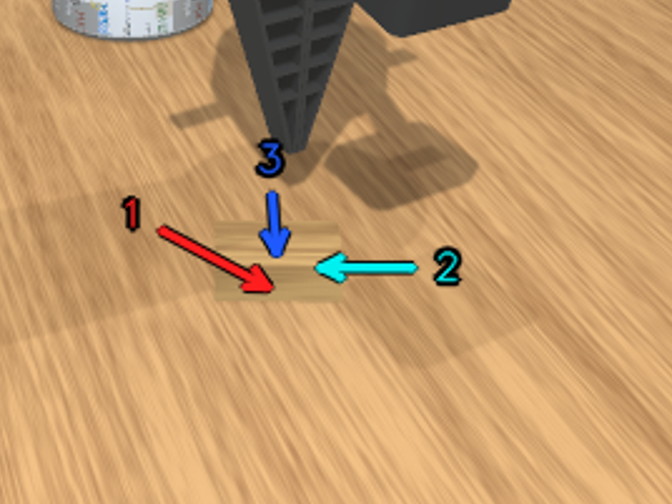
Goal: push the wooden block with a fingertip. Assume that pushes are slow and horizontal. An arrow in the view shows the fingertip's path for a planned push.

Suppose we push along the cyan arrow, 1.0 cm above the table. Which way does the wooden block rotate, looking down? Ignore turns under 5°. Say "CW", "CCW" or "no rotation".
CW

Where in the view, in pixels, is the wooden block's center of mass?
[276, 260]

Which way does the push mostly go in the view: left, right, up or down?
left

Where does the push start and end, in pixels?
From [412, 268] to [321, 267]
